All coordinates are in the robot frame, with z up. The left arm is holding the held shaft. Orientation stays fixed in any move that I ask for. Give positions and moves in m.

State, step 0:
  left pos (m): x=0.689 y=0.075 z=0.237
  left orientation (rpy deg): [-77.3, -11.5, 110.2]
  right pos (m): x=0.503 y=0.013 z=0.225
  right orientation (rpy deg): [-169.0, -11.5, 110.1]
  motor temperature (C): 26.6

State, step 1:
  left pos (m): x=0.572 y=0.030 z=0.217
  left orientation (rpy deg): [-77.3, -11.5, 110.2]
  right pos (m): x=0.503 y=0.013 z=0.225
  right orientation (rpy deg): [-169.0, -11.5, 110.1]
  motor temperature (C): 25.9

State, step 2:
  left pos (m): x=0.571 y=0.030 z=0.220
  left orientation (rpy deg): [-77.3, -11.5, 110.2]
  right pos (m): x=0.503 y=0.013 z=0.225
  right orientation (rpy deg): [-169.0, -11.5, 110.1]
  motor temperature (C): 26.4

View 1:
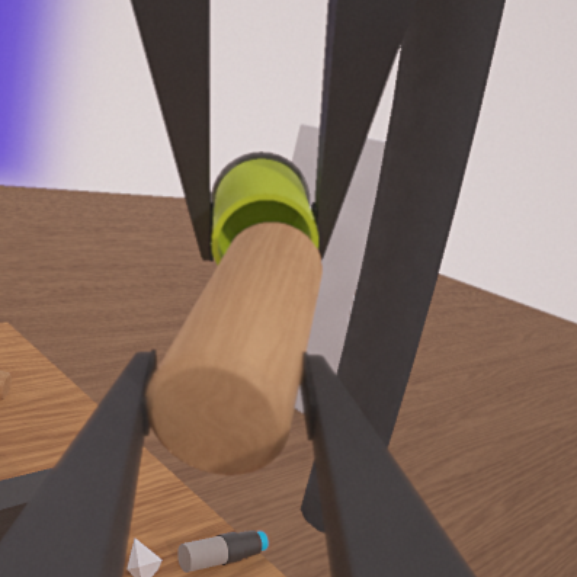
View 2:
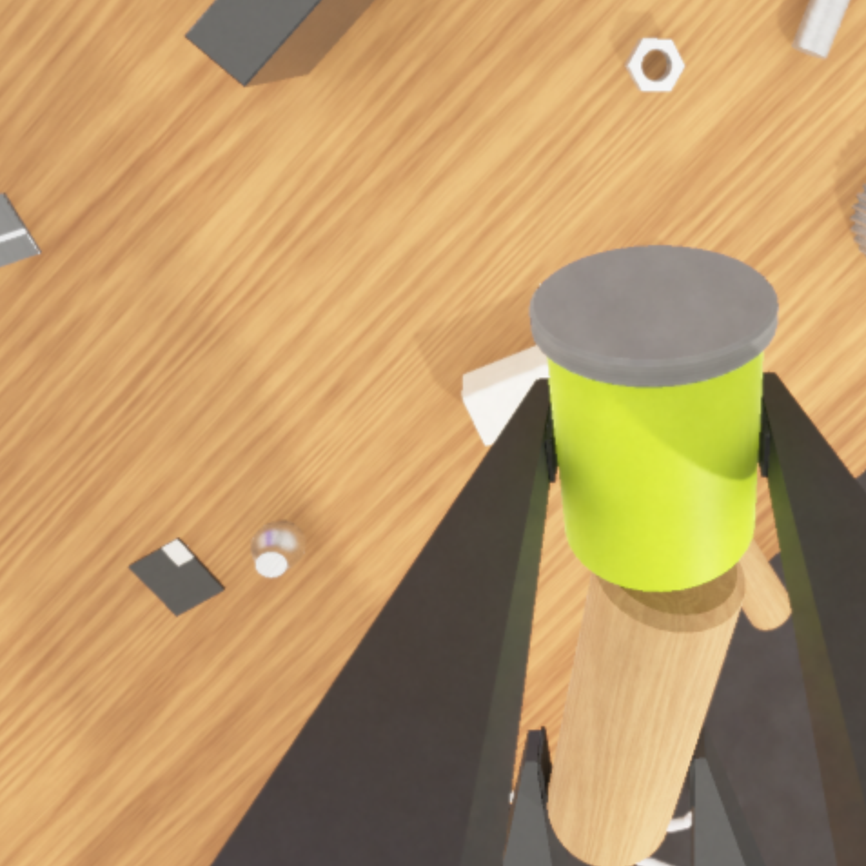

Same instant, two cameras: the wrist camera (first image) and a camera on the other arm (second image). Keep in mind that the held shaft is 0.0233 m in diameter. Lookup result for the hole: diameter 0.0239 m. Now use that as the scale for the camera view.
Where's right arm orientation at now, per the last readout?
[-169.0, -11.5, 110.1]
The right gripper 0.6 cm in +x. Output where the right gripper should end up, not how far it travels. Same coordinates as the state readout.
x=0.509 y=0.013 z=0.225
